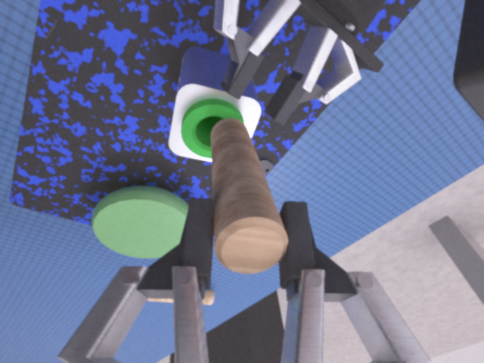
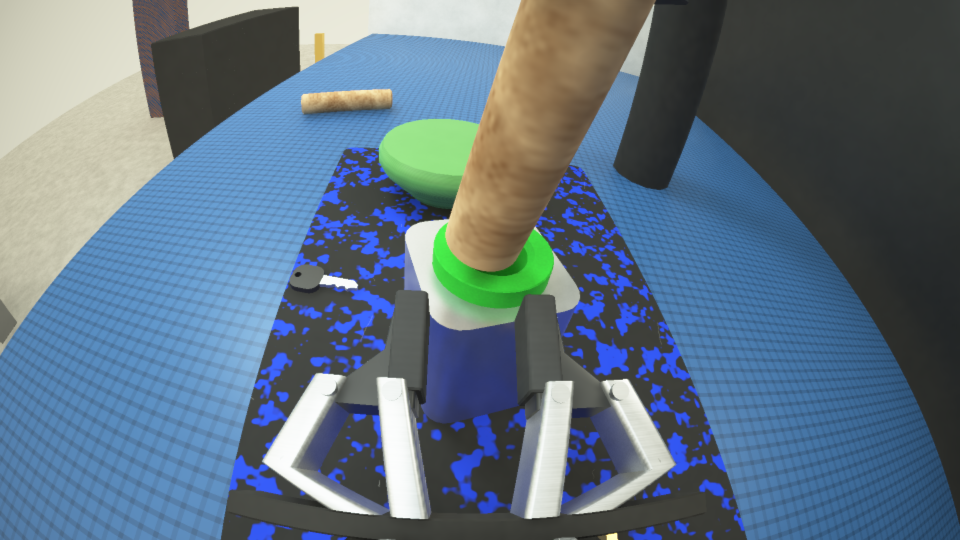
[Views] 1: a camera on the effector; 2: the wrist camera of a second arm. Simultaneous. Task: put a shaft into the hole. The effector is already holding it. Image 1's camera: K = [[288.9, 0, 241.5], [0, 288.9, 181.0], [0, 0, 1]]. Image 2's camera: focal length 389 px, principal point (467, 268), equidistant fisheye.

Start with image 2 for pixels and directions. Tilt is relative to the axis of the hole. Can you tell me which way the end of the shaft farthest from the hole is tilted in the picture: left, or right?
Right
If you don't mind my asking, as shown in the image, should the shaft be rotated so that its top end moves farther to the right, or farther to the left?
Its top end should move 9° farther to the left.
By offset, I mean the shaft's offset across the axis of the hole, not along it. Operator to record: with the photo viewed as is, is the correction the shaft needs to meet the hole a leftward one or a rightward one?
Rightward
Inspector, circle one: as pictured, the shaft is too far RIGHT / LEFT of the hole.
Left
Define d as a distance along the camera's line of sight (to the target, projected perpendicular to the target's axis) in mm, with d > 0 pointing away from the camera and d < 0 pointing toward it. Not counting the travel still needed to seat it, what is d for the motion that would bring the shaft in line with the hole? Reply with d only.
9
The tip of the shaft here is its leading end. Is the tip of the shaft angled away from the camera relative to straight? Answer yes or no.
yes
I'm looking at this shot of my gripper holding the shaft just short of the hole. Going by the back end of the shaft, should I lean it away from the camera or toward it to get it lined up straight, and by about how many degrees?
Away from the camera, 11°
